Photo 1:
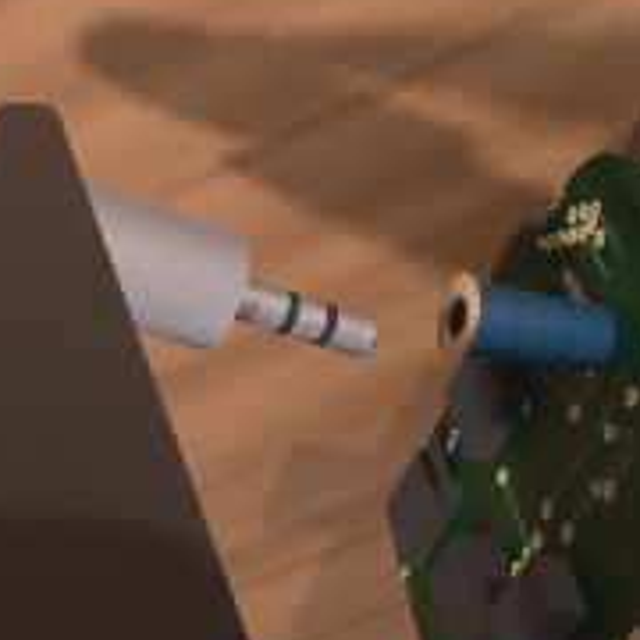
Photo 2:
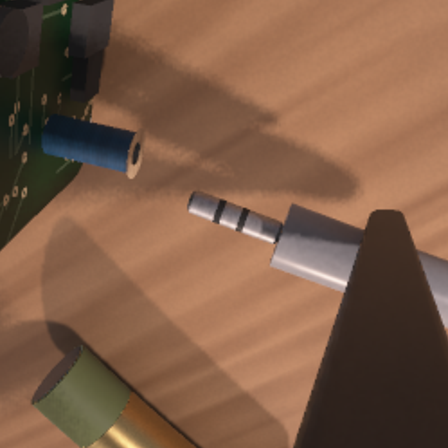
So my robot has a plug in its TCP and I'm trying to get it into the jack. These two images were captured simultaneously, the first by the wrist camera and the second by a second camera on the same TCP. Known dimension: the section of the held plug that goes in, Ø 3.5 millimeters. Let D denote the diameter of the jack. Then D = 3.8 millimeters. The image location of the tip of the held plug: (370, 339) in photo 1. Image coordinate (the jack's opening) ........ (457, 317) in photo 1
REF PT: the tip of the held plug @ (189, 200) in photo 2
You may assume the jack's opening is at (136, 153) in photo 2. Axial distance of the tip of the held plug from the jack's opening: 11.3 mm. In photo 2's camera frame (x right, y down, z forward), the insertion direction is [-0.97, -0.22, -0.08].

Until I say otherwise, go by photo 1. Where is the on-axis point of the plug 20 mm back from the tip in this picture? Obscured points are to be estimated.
(149, 269)

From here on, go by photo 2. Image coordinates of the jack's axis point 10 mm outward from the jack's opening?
(196, 167)

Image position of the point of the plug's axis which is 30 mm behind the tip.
(383, 271)

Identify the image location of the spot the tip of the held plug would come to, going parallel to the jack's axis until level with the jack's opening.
(117, 182)

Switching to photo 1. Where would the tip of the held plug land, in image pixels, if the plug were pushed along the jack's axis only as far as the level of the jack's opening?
(489, 356)

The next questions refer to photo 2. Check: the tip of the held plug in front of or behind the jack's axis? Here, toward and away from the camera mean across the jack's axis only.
in front

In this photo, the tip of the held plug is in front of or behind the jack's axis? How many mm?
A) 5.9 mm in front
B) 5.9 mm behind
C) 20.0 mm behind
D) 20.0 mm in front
A

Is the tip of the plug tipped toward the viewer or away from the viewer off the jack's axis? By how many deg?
toward, 4°

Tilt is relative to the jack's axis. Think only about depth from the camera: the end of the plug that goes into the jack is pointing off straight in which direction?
Toward the camera

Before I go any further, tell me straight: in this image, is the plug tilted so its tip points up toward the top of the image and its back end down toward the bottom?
Yes

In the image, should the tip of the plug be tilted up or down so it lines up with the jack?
down

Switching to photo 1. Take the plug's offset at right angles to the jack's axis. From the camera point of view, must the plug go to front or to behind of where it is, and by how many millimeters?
To behind, 7.1 mm
